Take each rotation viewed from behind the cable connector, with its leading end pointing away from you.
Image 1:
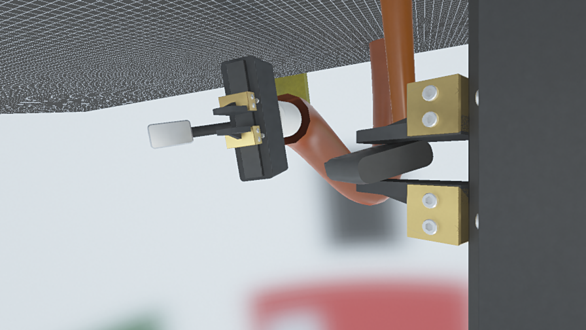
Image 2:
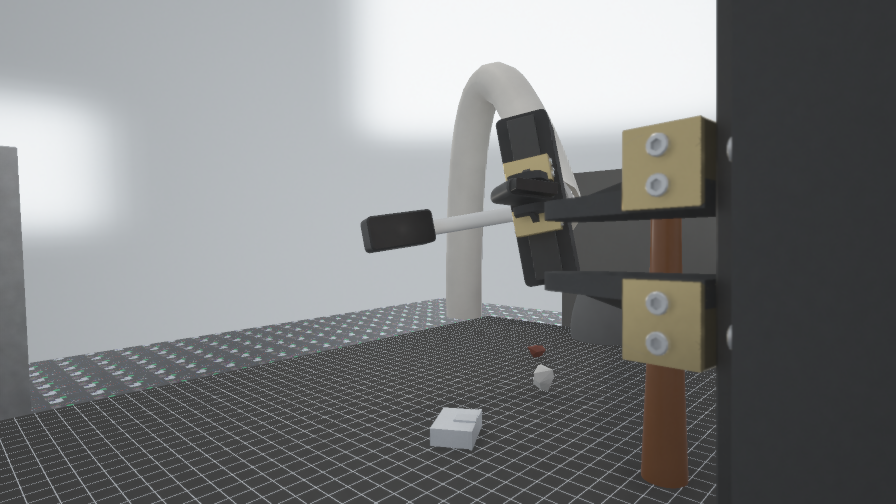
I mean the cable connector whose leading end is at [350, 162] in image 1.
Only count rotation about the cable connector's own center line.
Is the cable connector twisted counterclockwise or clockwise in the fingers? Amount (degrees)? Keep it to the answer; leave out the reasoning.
counterclockwise, 16 degrees

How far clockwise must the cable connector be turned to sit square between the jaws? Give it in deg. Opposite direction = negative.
16
